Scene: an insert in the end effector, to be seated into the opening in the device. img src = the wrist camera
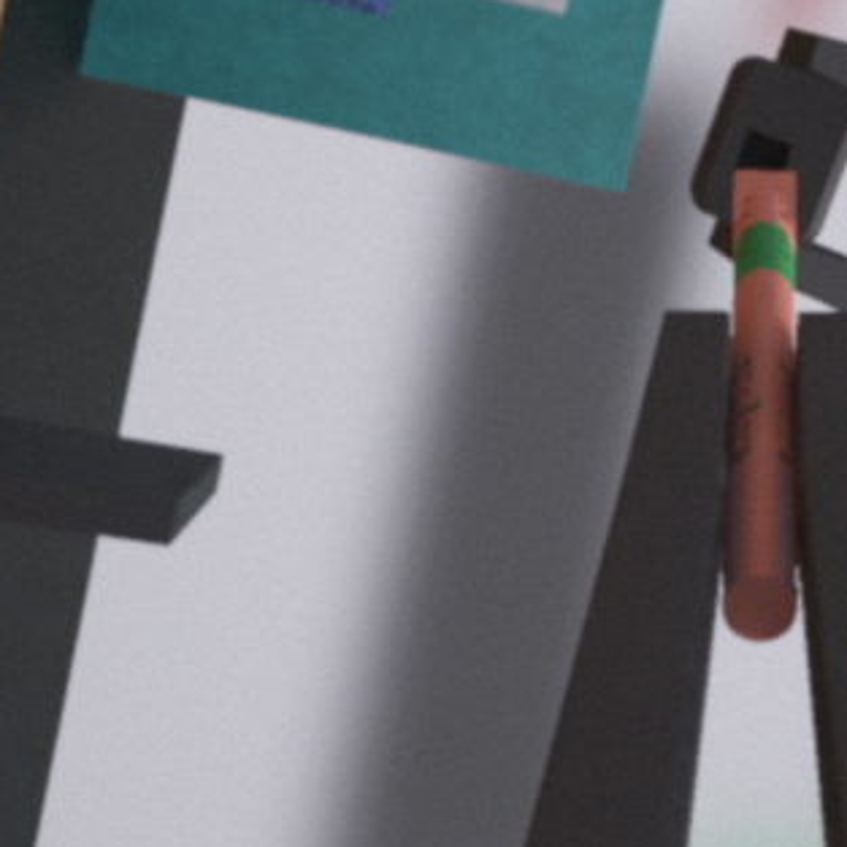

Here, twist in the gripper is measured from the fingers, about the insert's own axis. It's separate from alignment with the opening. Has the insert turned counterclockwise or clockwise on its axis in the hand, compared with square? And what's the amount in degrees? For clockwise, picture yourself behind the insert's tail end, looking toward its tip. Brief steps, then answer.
Across its tip, its midline runs from x=734, y=192 to x=794, y=193
Square in the fingers, that would run from x=734, y=192 to x=794, y=193
So it's rolled about 0°
Answer: 0°
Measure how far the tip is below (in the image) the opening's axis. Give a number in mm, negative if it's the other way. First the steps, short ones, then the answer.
Tip at x=764, y=193, opening at x=763, y=160
Gap along the axis ≈ 59.6 mm
Pushed straight in, it lands at x=743, y=153
Its miss has a component of 6.6 px up in the image
Scale that way ≈ 6.33 px/mm
Offset = 6.6 / 6.33 = 1.0 mm
Answer: -1.0
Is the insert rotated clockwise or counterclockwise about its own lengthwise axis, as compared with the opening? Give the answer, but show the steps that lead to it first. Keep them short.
Across its tip, its midline runs from x=734, y=192 to x=794, y=193
Matched to the opening, that would run from x=736, y=184 to x=792, y=201
So it's rolled about 21° counterclockwise
Answer: Counterclockwise
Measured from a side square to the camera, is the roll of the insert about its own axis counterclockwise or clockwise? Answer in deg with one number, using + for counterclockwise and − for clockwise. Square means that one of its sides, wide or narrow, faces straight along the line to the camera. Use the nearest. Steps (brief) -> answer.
Across its tip, its midline runs from x=734, y=192 to x=794, y=193
Square to the camera, that would run from x=734, y=192 to x=794, y=193
So it's rolled about 0°
Answer: 0
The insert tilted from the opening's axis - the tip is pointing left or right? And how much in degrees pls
3° right
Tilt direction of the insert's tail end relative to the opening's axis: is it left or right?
Left
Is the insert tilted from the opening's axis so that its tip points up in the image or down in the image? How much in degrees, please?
34° up
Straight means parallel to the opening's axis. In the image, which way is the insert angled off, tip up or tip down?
Tip up
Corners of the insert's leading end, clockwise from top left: x=734, y=169, x=795, y=170, x=793, y=215, x=735, y=215
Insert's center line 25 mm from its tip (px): x=762, y=355
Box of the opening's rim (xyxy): [731, 128, 794, 191]
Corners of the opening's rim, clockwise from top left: x=748, y=128, x=794, y=145, x=777, y=191, x=731, y=174
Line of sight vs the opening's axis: 6°
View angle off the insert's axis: 40°
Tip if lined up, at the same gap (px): x=791, y=202
